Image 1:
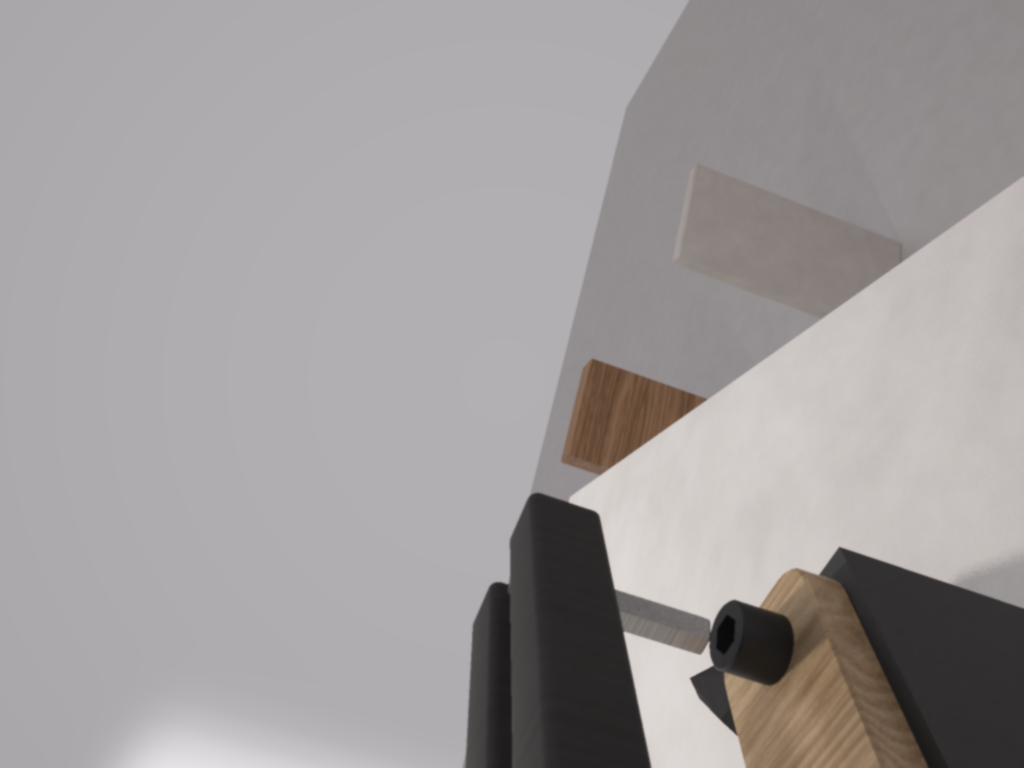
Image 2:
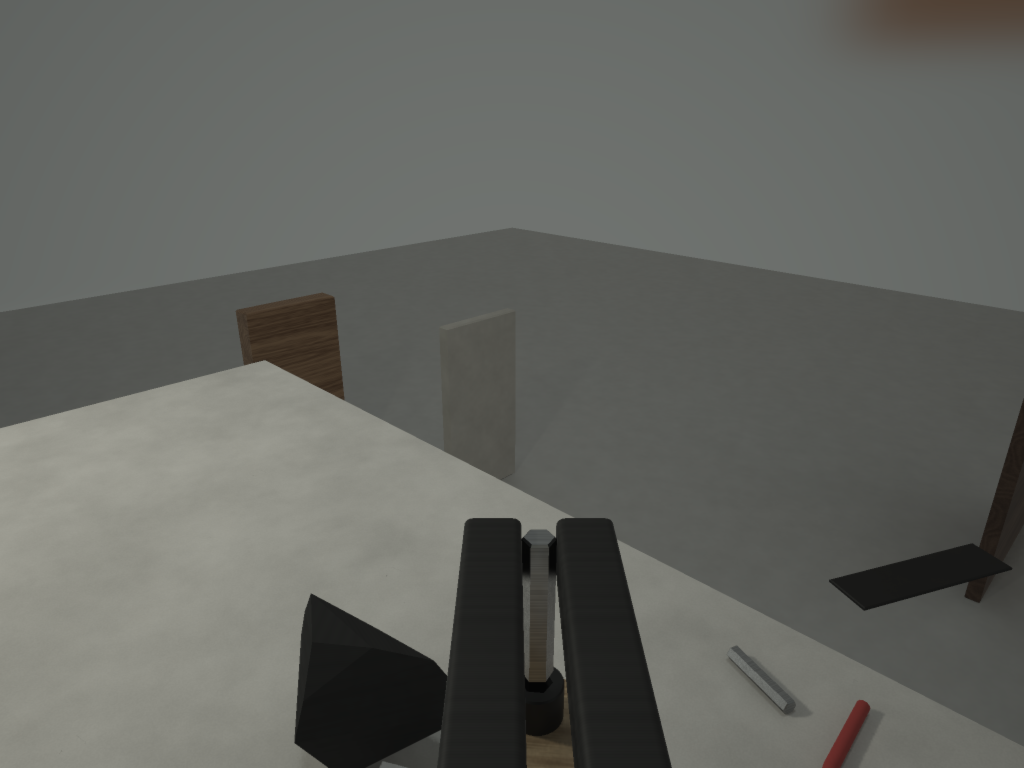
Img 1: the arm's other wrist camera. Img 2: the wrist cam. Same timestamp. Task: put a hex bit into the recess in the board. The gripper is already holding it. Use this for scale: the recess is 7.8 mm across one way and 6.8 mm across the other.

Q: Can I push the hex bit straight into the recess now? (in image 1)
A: Not yet. Roll the hex bit 6° clockwise, as seen from its tail end. Move the hex bit 2 mm toward the top of the picture and 2 mm to the far side. Then push it straight in.
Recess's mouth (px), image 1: (725, 634)
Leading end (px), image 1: (702, 636)
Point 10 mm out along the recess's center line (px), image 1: (676, 619)
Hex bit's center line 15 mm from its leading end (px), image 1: (627, 612)
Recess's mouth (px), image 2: (536, 681)
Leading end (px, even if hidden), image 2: (536, 672)
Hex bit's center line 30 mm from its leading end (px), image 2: (538, 563)
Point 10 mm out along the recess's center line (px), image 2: (537, 647)
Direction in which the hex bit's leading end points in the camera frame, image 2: [0.00, 0.93, 0.37]
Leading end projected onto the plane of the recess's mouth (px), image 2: (536, 690)
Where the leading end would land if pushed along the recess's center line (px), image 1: (729, 644)
